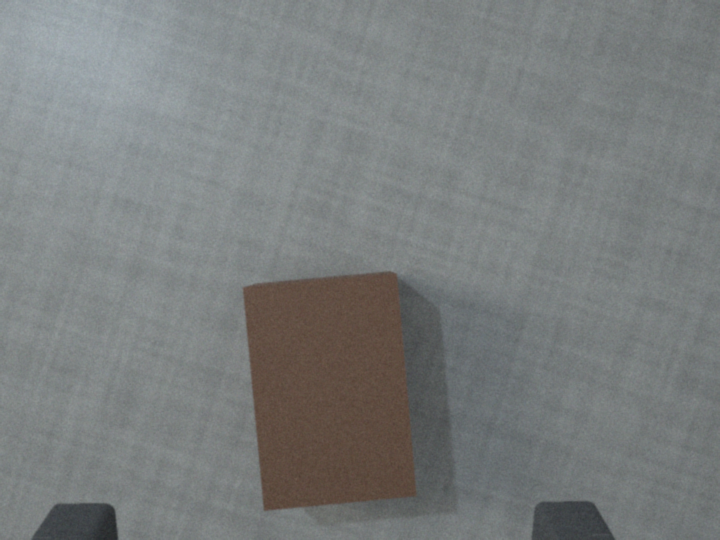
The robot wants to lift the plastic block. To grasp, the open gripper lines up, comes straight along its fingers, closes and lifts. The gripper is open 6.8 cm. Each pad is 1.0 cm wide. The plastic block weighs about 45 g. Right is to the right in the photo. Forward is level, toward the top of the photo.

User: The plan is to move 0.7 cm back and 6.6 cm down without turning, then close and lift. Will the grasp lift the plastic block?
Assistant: Yes.

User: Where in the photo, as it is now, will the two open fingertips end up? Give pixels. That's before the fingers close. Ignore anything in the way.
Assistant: [205, 455] and [459, 454]

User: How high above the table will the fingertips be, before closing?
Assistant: 1.1 cm

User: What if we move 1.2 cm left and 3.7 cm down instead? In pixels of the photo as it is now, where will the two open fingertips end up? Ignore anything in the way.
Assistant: [124, 465] and [431, 464]
